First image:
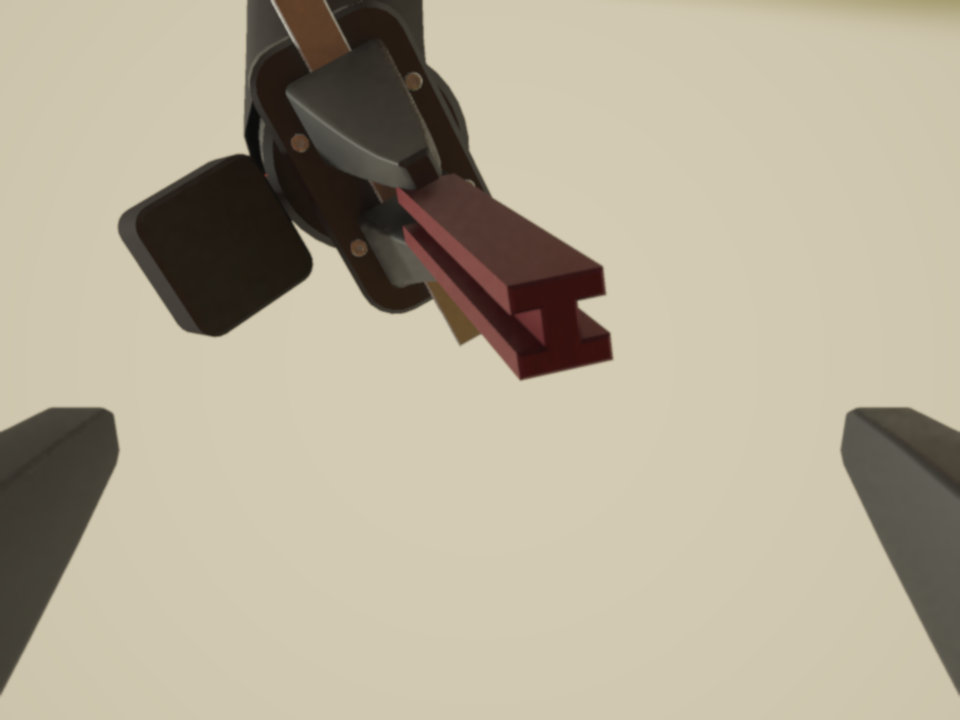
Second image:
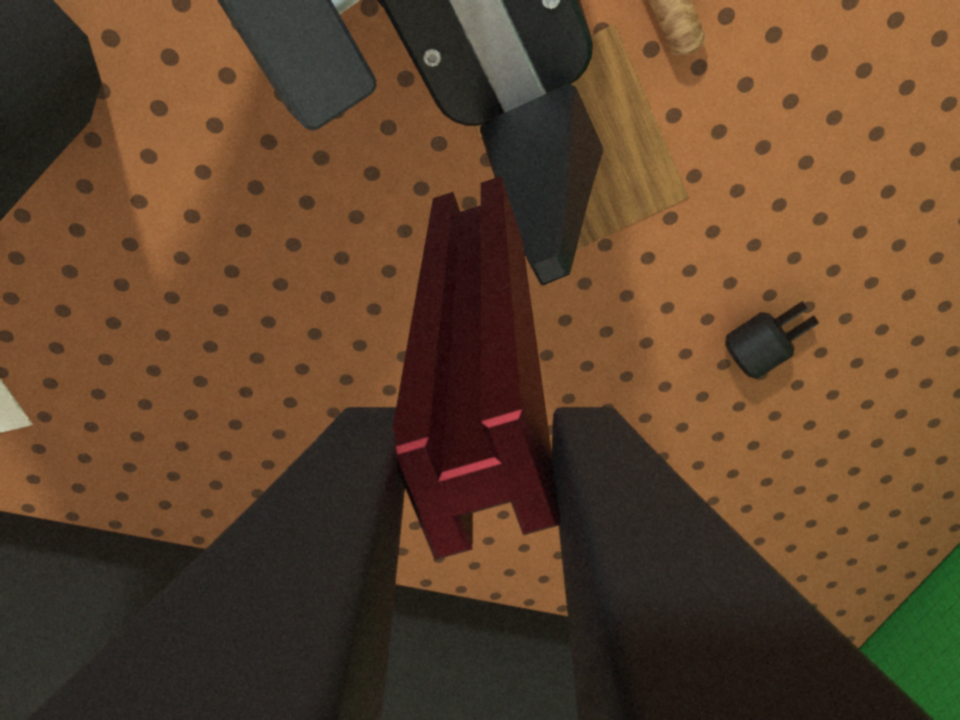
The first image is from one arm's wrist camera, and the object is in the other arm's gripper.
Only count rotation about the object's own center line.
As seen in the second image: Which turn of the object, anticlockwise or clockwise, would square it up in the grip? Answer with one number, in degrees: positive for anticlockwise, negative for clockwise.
-18

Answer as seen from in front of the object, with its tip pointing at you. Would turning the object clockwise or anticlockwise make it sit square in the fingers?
Anticlockwise

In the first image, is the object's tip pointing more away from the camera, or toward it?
Toward

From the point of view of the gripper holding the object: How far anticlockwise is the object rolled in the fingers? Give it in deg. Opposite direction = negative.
+18

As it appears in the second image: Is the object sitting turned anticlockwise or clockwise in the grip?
Anticlockwise
